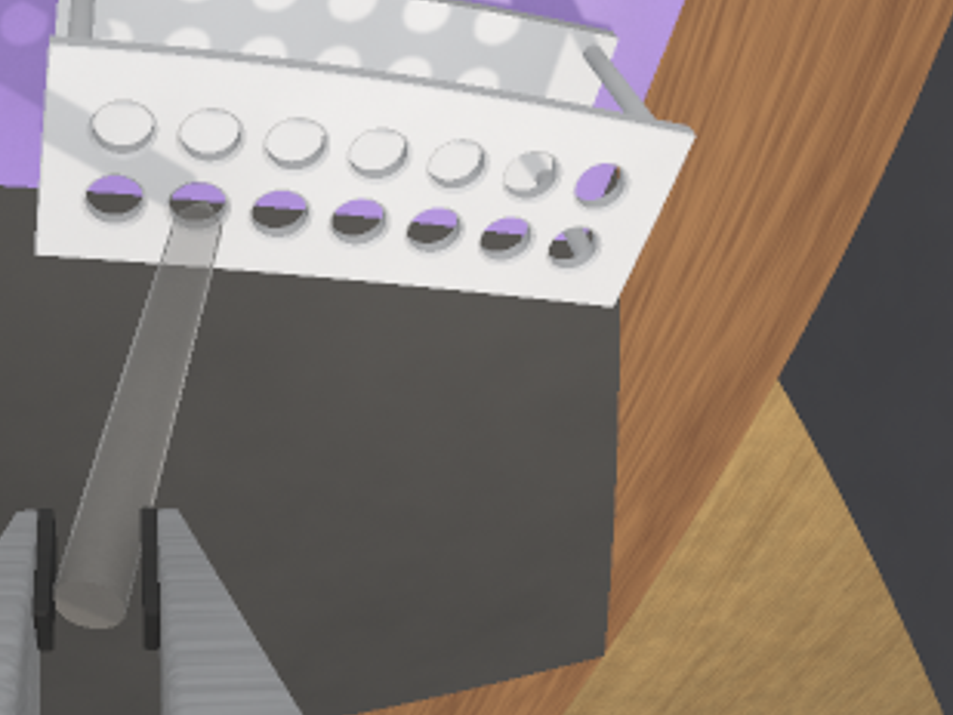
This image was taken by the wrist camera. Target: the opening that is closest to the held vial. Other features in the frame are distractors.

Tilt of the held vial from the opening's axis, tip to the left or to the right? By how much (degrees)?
11° right

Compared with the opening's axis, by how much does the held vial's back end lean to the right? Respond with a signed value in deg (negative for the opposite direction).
-11

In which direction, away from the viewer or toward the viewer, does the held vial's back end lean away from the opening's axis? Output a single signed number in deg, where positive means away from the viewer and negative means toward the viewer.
-6

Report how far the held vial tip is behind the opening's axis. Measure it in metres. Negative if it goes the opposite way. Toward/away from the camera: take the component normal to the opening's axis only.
-0.0009

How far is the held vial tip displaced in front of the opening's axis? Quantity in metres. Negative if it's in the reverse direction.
0.0009
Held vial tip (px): (203, 206)
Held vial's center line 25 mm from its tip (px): (183, 274)
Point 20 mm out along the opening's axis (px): (204, 270)
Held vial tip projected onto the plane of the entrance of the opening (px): (203, 205)
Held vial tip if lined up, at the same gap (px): (198, 210)
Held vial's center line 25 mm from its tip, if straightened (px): (212, 284)
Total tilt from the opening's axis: 13°
